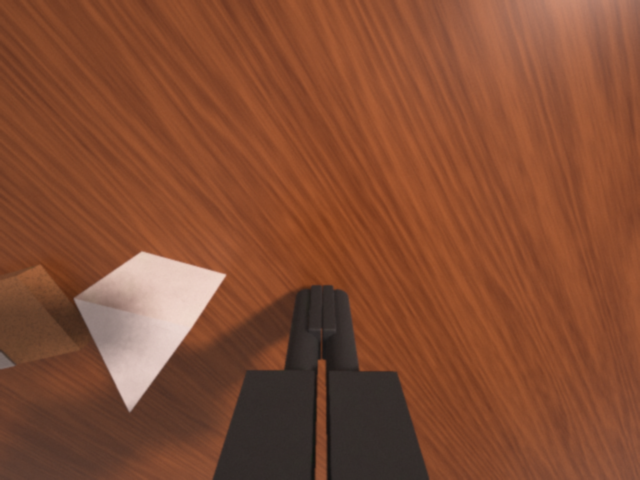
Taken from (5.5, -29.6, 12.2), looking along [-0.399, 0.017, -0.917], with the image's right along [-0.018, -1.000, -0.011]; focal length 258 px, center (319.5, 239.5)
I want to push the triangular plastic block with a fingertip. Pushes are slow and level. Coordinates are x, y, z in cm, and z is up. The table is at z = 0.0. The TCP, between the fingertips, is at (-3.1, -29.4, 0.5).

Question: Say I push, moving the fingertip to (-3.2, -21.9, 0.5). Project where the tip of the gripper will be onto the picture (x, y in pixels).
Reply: (187, 300)

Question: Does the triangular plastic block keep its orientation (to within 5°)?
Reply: No
